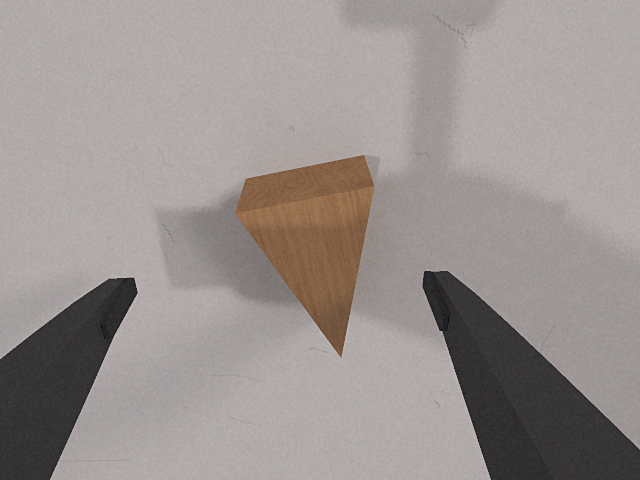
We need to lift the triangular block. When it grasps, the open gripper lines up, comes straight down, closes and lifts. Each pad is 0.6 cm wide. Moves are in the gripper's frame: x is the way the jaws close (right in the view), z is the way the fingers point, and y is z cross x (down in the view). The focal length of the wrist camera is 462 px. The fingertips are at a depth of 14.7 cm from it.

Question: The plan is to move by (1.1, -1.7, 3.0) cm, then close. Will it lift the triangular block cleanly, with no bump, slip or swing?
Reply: Yes.

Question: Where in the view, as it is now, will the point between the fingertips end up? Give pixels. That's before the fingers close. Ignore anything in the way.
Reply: (313, 194)

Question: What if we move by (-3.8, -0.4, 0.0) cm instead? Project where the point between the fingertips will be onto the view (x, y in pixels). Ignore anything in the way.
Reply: (158, 272)

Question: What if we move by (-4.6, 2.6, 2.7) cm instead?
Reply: (170, 300)

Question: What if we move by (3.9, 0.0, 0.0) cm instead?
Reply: (403, 278)

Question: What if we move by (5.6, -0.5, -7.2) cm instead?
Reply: (571, 475)
